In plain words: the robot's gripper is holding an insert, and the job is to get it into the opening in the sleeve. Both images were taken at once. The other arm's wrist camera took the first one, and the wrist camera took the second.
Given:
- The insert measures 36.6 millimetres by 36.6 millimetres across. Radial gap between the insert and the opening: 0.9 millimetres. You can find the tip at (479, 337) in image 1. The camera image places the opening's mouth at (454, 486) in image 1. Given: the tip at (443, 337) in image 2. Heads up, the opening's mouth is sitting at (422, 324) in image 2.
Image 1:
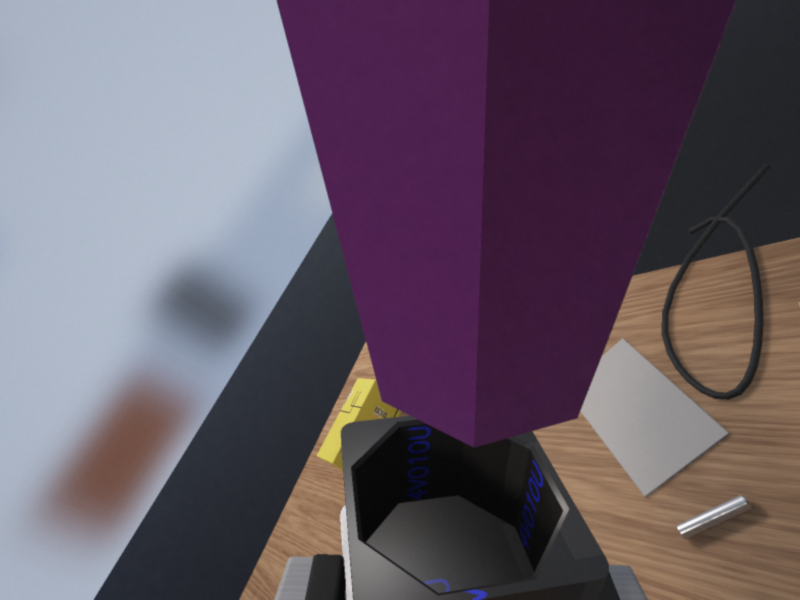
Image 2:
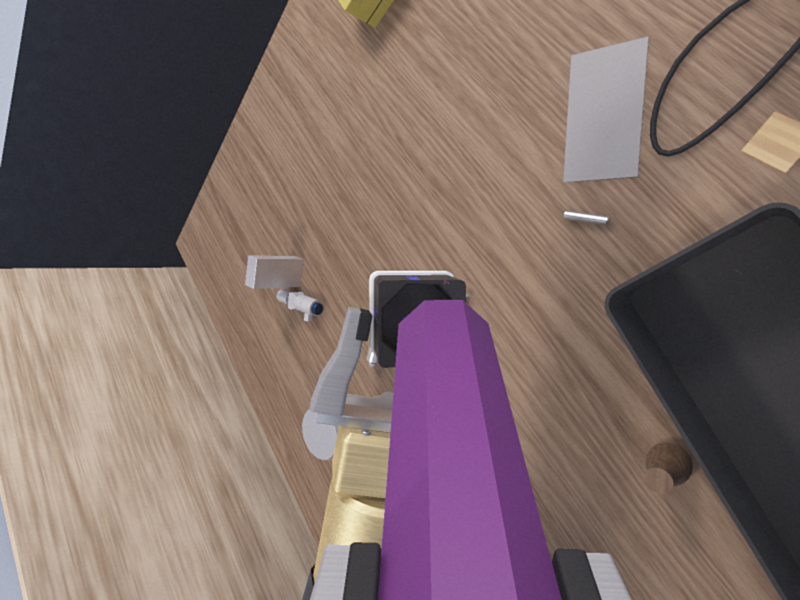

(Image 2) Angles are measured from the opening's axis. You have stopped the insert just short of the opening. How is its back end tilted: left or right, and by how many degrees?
Left, 10°

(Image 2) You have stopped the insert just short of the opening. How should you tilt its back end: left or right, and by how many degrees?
Right, 10°

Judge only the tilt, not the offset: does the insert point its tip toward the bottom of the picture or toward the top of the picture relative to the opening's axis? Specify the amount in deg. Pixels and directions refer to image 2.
up, 19 degrees

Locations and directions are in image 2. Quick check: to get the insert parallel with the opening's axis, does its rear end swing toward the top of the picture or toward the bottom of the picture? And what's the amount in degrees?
up, 19 degrees

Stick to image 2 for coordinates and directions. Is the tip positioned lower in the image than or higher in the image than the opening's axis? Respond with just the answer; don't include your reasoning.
higher

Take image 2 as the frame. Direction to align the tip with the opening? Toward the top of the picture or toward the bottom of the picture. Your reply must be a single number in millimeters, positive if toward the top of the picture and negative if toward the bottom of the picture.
-1

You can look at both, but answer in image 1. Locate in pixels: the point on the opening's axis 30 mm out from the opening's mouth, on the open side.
(465, 363)

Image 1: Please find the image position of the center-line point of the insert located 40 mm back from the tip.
(488, 104)

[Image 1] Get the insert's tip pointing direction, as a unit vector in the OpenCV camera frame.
[0.11, 0.66, 0.74]

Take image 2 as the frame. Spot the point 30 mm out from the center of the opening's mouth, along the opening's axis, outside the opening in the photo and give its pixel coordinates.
(435, 337)

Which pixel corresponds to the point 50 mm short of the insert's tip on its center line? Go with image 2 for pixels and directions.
(450, 418)

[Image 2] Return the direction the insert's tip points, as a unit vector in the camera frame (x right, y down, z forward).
[0.05, -0.46, 0.89]

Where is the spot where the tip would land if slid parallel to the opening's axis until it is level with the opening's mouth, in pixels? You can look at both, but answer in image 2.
(426, 322)

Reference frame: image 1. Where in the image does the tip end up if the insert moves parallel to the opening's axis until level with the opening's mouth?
(464, 481)
